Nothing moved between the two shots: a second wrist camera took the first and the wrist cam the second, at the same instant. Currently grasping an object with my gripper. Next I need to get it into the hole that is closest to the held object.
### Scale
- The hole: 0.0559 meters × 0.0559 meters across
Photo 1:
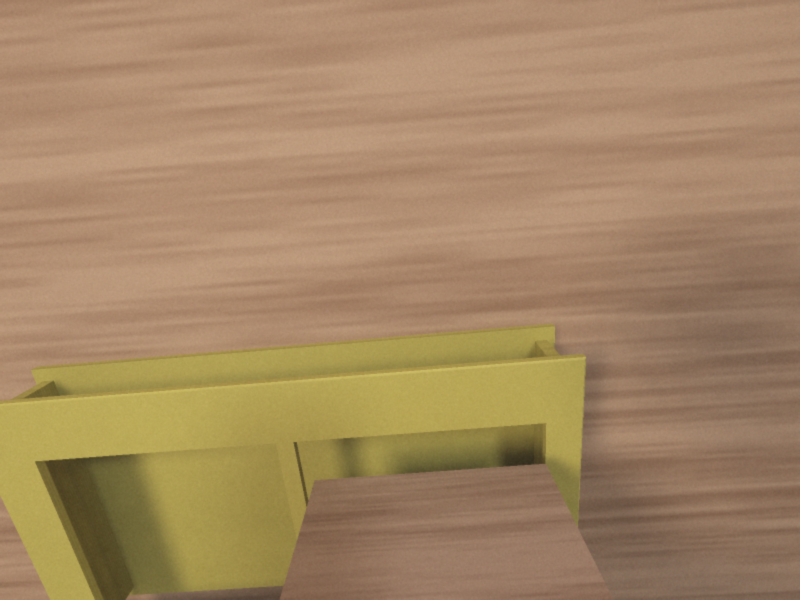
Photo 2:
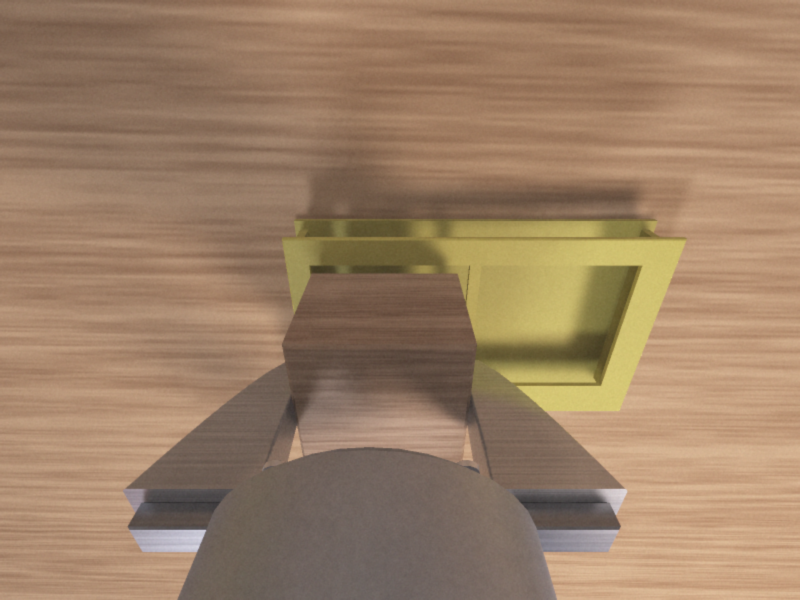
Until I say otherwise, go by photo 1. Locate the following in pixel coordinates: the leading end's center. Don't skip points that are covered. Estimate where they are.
(436, 556)

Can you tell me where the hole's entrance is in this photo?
(427, 531)

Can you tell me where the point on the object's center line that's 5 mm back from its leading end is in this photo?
(438, 576)

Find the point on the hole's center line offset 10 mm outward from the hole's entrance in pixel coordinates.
(430, 570)

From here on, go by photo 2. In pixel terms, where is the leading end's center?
(386, 331)

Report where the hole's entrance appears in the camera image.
(390, 331)

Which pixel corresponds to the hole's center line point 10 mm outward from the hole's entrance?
(390, 347)

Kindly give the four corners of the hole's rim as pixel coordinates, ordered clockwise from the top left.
(309, 265), (470, 265), (458, 385), (324, 385)

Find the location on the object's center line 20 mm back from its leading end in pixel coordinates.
(384, 367)

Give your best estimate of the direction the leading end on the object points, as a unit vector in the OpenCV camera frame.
[0.00, -0.51, 0.86]

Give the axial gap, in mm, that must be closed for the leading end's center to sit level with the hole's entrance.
4.2 mm

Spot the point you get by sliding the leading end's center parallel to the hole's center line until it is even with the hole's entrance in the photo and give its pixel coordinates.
(386, 325)

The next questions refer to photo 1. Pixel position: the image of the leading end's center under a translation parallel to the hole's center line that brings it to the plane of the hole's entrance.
(435, 540)

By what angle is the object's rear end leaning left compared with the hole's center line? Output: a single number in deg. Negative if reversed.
0

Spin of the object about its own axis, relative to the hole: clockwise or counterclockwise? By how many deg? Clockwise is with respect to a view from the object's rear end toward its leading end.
0°

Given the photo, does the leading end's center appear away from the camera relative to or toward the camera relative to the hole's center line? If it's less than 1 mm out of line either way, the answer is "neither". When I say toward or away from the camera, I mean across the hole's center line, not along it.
away

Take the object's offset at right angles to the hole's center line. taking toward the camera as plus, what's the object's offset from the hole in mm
-2.8 mm

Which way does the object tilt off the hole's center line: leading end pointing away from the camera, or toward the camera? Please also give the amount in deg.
0°
